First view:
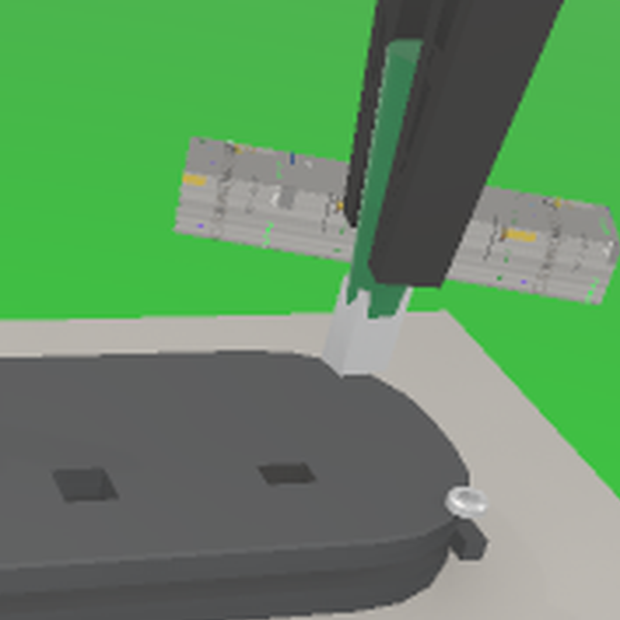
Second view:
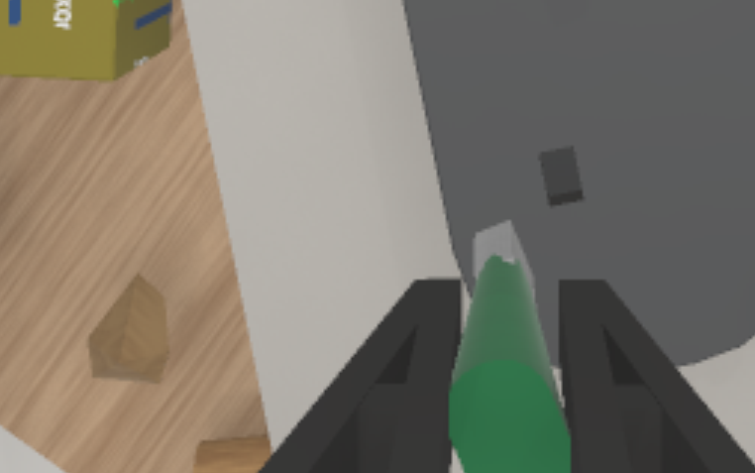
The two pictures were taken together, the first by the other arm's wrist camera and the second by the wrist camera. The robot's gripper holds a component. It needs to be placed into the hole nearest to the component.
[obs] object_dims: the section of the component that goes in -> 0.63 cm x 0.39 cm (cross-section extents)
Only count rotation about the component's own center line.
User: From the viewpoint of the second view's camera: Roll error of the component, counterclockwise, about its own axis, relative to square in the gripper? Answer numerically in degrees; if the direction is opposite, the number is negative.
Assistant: 22

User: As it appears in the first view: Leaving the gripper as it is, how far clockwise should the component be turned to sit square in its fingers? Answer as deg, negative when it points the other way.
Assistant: 22
